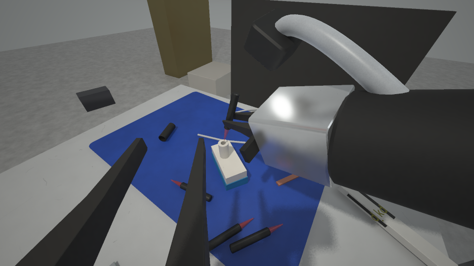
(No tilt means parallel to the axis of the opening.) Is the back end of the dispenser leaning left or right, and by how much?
Right, 18°
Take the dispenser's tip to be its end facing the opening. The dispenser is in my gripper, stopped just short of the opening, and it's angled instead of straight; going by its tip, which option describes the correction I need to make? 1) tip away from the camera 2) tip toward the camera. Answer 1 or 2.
1
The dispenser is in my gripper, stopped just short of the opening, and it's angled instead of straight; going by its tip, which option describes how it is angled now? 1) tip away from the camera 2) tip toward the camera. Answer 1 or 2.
2
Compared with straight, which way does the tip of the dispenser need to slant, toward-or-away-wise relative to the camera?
Away from the camera
